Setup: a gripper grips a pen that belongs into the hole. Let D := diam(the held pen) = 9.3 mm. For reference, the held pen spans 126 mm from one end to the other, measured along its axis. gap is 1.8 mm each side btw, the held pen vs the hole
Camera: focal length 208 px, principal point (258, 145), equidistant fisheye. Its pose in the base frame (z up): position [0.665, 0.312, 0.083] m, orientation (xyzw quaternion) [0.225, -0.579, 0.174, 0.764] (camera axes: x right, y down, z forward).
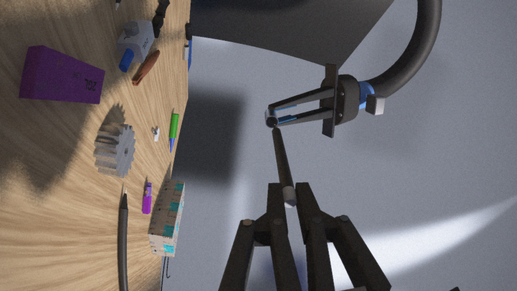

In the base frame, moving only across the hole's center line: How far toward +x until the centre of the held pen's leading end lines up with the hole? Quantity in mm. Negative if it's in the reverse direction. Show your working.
Move to the right ≈ -2.7 mm, along [0.43, -0.09, 0.90]
Move further from the camera ≈ -0.9 mm, along [-0.75, 0.51, 0.41]
x: -2.7 × 0.43 + -0.9 × -0.75 = -0.5 mm
Final answer: -0.5
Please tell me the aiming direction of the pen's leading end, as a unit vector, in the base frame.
[-0.46, -0.88, 0.13]
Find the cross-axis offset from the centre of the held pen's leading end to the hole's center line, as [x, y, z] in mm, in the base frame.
[-0.4, -0.2, -2.8]
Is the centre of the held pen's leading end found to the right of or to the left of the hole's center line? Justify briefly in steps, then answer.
Leading end at (274, 124), hole at (271, 122)
Gap along the axis ≈ 6.6 mm
Pushed straight in, it lands at (274, 122)
Its miss has a component of 2.3 px to the right
Scale that way ≈ 0.86 px/mm
Offset = 2.3 / 0.86 = 2.7 mm
Final answer: right
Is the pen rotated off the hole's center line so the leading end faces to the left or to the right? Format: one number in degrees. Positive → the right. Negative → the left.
0
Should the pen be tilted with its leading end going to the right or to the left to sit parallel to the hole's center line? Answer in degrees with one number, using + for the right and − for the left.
0
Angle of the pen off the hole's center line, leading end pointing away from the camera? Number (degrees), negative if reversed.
-3
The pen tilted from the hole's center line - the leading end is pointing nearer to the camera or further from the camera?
nearer
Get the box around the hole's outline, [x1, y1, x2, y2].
[266, 116, 277, 127]
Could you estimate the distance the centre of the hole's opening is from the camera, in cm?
24.2 cm
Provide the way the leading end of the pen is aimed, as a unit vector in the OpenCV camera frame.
[-0.01, -0.47, 0.88]
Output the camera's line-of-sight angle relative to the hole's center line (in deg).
19°
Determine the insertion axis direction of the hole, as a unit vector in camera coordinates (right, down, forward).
[0.00, -0.43, 0.90]
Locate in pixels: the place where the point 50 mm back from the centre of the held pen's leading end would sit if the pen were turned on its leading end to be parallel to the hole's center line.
(278, 143)
